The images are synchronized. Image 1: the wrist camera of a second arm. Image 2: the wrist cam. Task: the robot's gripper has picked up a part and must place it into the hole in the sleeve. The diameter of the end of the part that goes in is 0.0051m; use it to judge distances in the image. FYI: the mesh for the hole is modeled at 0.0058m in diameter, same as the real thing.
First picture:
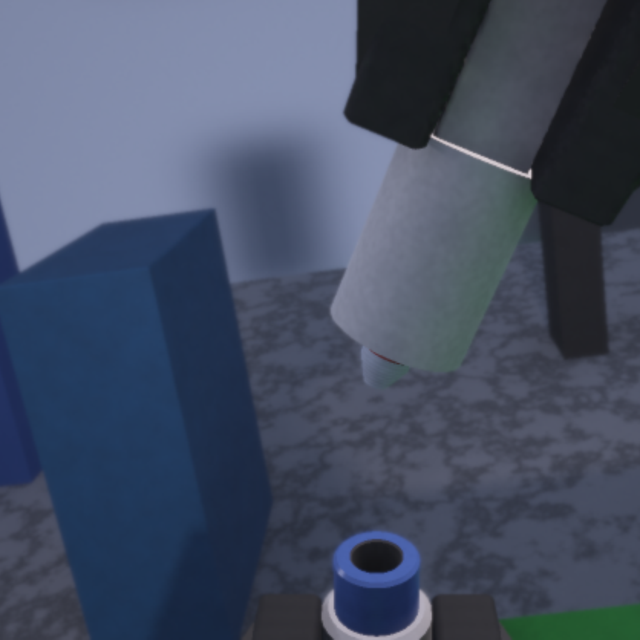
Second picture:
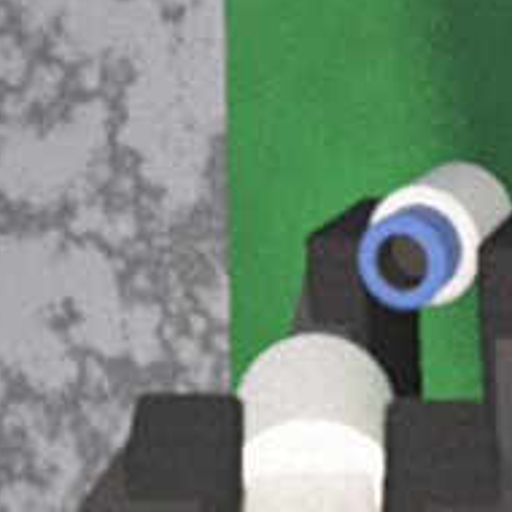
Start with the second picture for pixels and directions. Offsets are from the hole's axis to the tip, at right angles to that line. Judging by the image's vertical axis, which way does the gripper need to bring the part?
Up
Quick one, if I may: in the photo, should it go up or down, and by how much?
Up, 5.7 mm
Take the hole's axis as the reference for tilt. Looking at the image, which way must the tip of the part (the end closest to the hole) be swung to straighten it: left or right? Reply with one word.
right
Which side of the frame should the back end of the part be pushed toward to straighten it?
Left
